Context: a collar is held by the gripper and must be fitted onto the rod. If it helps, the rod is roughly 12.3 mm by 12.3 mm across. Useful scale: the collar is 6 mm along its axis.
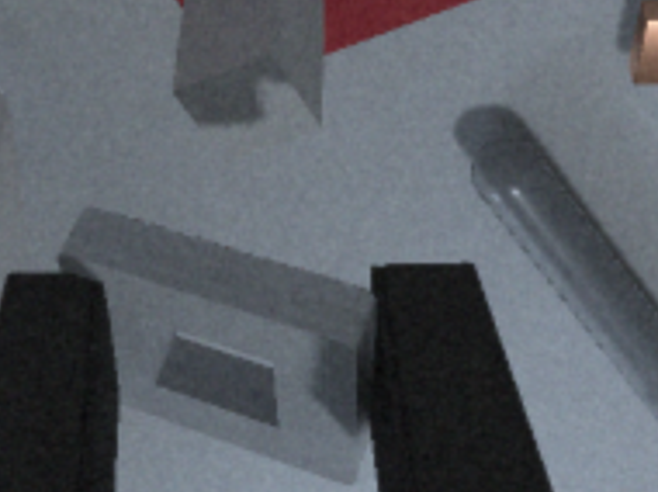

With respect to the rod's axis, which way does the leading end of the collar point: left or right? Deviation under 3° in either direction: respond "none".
Right
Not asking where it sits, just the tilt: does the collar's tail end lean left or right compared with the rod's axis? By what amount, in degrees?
Left, 17°
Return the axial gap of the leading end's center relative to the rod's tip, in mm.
29.6 mm
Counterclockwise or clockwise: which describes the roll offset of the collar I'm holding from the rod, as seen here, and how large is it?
Clockwise, 28°.
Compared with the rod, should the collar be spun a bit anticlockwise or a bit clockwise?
anticlockwise
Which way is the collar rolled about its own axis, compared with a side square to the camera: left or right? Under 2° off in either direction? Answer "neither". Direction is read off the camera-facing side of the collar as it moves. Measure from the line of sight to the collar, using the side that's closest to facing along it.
Left
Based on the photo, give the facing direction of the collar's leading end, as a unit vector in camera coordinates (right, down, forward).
[0.42, -0.72, 0.56]
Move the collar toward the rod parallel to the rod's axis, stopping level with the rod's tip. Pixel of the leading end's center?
[247, 110]
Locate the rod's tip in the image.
[247, 110]
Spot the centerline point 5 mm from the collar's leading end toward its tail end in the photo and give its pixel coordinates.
[213, 367]
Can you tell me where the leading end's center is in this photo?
[232, 322]
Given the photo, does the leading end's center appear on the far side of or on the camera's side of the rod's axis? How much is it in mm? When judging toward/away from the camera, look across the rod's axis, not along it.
0.0 mm
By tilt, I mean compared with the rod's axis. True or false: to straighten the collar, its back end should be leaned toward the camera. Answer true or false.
true
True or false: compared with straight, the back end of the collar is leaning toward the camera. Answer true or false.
false
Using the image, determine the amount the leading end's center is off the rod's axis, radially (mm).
0.0 mm
